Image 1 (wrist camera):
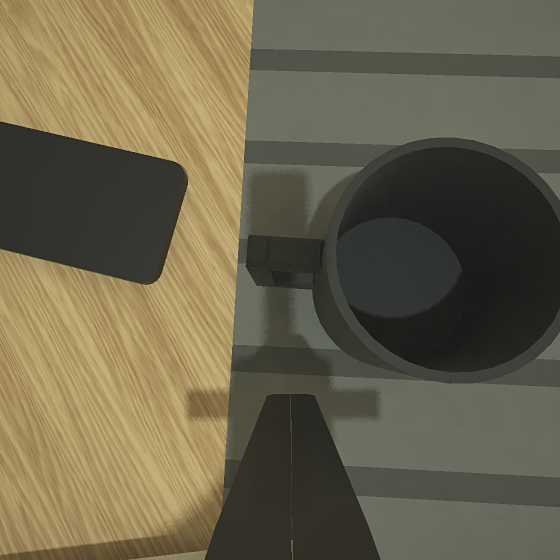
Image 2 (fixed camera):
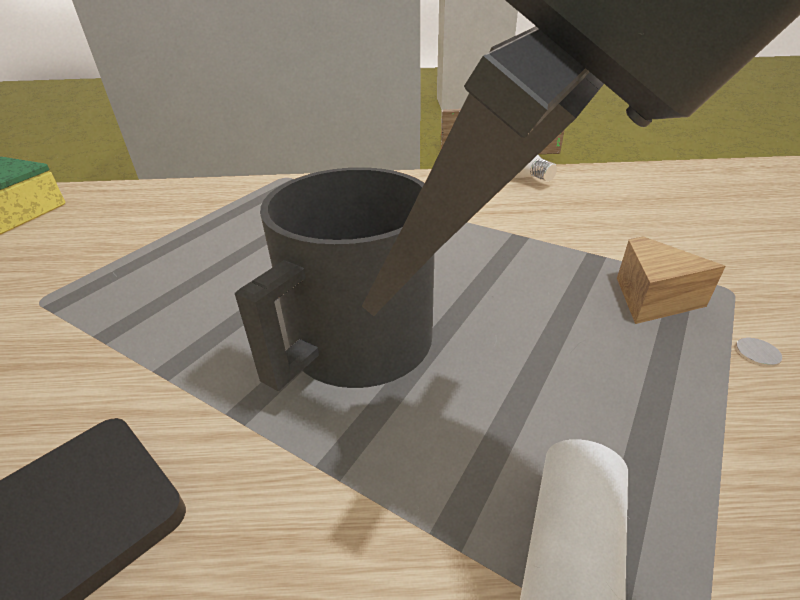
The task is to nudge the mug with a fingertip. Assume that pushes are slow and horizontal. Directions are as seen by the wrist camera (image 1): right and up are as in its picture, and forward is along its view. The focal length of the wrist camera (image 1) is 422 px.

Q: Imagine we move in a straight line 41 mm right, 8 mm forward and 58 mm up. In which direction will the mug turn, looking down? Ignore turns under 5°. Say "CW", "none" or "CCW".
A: CW
